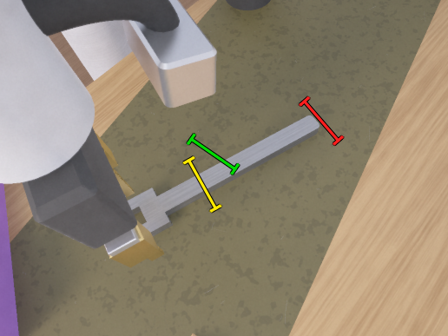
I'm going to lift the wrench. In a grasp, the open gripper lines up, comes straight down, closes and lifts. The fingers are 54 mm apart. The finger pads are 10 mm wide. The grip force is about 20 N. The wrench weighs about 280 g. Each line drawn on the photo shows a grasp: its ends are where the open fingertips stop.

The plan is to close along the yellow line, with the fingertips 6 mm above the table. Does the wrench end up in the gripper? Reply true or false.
true
